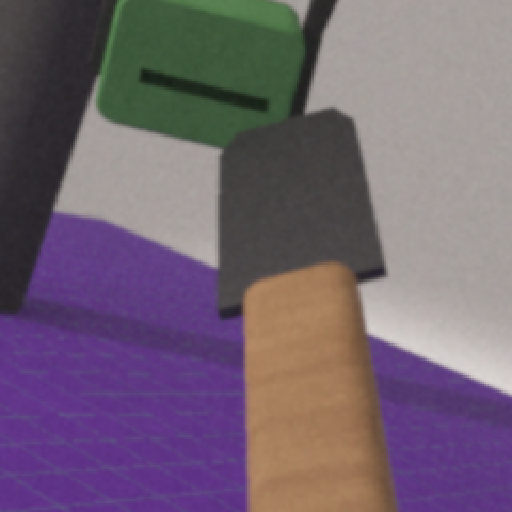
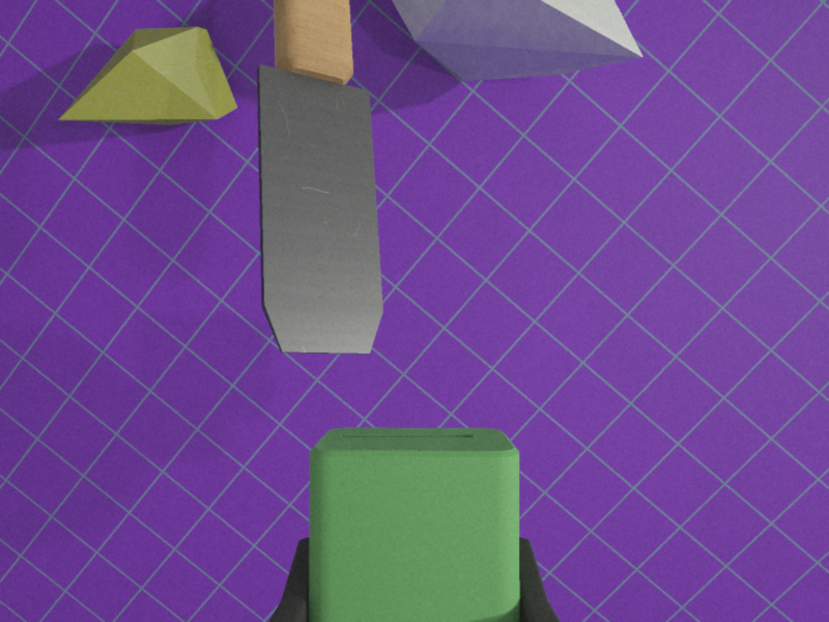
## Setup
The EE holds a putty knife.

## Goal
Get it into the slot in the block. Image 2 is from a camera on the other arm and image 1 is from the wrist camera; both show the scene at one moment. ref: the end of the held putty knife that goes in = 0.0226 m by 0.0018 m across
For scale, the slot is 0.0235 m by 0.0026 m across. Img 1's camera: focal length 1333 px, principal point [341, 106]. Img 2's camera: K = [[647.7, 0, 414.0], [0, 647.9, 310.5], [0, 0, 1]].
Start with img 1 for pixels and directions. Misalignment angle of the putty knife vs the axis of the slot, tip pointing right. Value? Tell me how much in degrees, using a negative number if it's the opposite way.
-1
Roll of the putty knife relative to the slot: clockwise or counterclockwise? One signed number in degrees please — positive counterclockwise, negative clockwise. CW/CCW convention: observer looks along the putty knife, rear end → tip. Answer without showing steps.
30
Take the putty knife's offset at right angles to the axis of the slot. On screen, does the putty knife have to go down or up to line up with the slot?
Up
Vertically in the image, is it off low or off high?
Low
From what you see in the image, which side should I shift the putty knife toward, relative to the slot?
The left
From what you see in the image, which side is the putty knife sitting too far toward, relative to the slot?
The right
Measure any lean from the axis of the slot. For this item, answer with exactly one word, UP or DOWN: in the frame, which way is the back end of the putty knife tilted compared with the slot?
DOWN
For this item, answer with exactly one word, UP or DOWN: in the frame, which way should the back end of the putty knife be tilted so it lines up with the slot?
UP
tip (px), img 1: [285, 121]
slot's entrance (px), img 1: [204, 91]
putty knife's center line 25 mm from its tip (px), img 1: [292, 190]
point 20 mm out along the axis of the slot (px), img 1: [199, 114]
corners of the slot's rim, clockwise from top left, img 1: [141, 67], [270, 100], [267, 114], [137, 81]
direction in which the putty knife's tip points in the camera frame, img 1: [-0.08, -0.40, 0.91]
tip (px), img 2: [326, 353]
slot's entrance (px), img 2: [406, 435]
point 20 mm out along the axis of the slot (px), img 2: [407, 323]
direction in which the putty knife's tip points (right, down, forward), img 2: [0.07, 0.97, -0.22]
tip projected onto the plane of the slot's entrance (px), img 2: [326, 436]
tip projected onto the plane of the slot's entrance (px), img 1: [284, 104]
